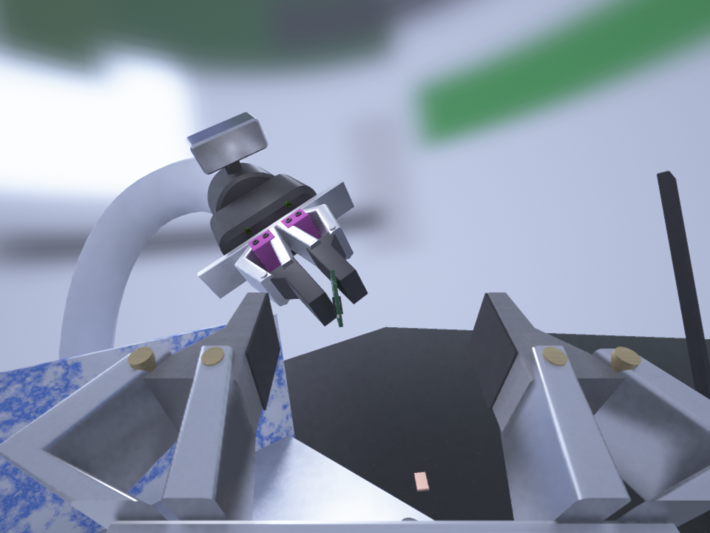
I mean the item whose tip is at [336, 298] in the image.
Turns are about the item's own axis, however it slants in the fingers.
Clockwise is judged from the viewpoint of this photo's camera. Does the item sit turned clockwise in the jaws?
yes

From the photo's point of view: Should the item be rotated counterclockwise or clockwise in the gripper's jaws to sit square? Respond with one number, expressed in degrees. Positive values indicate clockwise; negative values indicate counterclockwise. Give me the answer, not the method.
-27.8

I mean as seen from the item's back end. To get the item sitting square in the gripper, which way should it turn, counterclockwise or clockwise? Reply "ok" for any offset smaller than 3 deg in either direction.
clockwise

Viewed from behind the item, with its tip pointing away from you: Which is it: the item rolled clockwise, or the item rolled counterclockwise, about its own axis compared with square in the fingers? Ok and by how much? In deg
counterclockwise, 27.8 deg
